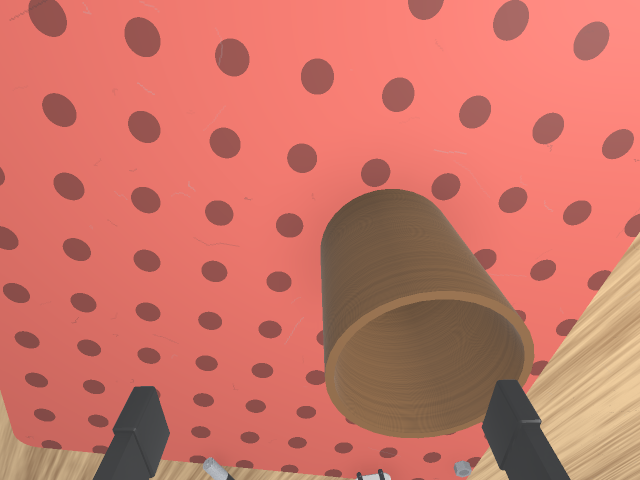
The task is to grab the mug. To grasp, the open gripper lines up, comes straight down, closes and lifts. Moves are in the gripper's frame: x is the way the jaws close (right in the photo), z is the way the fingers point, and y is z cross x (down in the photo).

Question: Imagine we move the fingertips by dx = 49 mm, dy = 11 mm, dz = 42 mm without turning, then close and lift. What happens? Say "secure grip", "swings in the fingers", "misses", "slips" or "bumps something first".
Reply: secure grip

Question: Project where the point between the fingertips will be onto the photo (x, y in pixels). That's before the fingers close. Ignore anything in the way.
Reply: (434, 336)

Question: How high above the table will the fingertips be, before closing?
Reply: 70 mm
